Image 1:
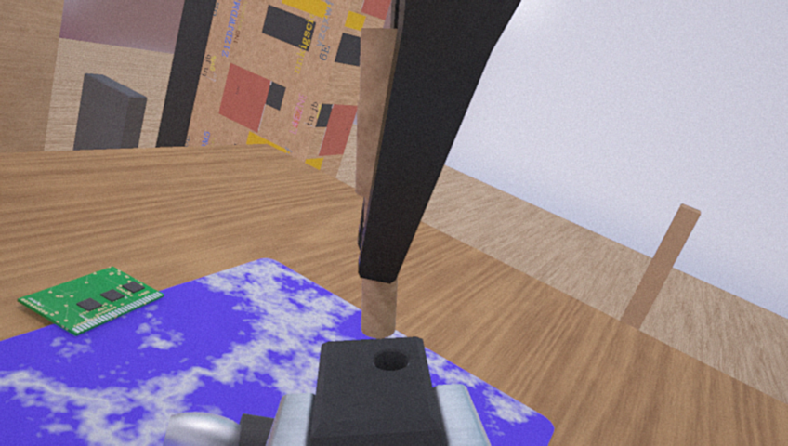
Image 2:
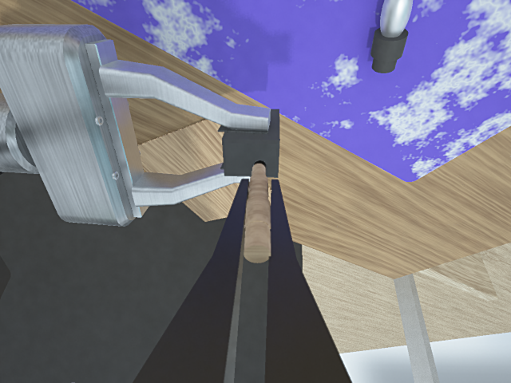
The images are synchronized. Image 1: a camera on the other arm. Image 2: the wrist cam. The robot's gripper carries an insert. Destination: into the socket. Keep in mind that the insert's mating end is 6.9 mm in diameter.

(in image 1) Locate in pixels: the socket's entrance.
(391, 359)
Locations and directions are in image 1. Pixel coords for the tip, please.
(378, 330)
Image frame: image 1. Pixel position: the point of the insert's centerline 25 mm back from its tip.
(382, 209)
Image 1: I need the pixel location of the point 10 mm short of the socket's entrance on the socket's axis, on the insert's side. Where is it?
(389, 315)
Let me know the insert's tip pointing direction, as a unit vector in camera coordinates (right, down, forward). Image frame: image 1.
[-0.04, 0.96, 0.29]
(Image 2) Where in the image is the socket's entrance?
(259, 166)
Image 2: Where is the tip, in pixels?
(258, 168)
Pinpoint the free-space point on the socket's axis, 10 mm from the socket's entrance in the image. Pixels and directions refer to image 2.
(258, 176)
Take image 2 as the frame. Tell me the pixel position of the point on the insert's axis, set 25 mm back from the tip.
(258, 199)
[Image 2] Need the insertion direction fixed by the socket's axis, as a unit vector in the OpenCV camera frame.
[0.06, -0.55, 0.84]
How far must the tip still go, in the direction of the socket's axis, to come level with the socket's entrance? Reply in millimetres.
6.9 mm
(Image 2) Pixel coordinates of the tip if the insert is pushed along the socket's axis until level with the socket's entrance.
(259, 162)
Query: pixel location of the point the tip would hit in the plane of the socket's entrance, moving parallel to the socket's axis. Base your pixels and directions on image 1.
(379, 360)
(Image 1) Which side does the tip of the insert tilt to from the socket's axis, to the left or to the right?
left
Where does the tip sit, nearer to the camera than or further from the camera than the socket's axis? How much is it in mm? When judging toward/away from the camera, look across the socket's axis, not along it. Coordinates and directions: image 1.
0.2 mm nearer
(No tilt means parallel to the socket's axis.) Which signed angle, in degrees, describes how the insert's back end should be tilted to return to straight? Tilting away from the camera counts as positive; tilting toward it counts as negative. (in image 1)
-3°
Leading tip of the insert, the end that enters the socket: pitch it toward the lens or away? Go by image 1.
Away
